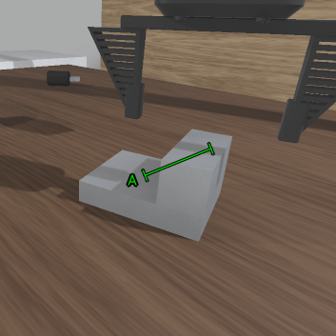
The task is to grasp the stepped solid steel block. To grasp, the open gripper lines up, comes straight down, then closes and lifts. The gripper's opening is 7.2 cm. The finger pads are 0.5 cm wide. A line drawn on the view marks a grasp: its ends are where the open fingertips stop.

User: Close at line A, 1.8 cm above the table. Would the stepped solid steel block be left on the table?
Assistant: Yes
